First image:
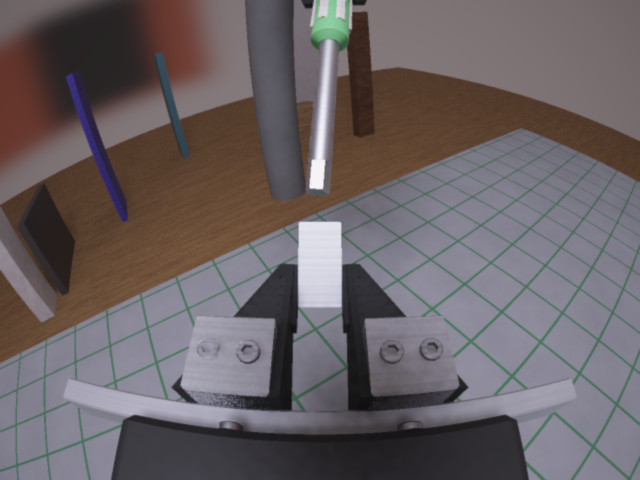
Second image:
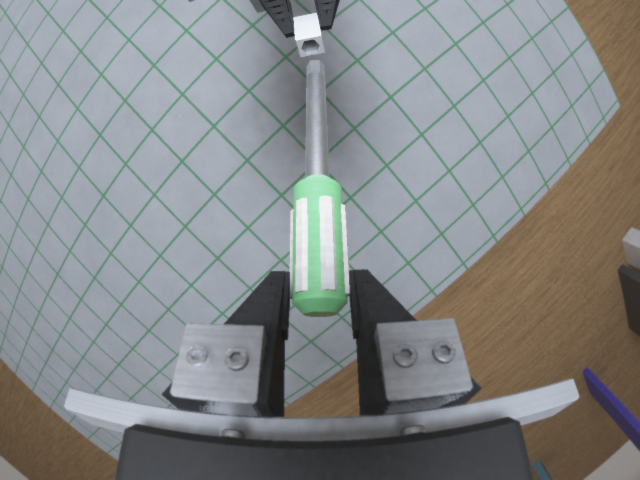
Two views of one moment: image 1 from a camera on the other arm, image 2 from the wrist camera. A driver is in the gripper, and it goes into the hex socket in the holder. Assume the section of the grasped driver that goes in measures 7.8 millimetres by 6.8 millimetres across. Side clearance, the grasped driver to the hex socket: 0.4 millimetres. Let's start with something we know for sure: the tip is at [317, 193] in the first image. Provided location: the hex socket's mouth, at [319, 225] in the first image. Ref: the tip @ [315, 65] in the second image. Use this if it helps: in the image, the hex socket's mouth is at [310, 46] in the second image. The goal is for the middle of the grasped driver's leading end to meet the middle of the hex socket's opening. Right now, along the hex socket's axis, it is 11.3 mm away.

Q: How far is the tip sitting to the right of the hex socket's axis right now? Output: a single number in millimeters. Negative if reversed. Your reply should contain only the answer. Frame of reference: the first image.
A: -0.8
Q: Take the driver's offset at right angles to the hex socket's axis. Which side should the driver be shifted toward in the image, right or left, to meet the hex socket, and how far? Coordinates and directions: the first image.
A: Right, 0.8 mm
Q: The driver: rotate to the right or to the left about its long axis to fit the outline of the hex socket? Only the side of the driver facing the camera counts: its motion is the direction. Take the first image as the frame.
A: Right
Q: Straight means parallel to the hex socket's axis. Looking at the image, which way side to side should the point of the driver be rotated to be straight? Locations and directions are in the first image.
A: Right
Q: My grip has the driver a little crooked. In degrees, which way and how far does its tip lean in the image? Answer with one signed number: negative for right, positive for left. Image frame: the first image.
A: 4°
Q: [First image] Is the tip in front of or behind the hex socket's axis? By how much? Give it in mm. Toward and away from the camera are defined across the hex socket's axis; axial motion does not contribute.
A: Behind, 3.5 mm
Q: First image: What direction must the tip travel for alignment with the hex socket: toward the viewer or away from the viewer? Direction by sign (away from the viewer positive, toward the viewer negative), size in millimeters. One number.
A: -3.5
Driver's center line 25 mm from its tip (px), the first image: [322, 124]
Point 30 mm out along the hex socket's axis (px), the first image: [319, 135]
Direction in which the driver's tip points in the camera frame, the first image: [-0.07, 0.98, -0.17]
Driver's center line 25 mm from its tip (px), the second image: [316, 102]
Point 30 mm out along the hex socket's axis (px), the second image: [315, 85]
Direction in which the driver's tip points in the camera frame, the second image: [-0.02, -0.92, 0.39]
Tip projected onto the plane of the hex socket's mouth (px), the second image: [313, 52]
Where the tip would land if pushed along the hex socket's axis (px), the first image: [317, 228]
